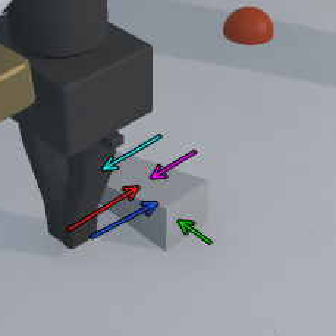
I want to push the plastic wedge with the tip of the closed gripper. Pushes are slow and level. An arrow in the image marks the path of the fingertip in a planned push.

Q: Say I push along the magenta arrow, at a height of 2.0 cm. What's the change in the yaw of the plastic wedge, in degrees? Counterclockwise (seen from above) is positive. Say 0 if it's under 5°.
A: 0
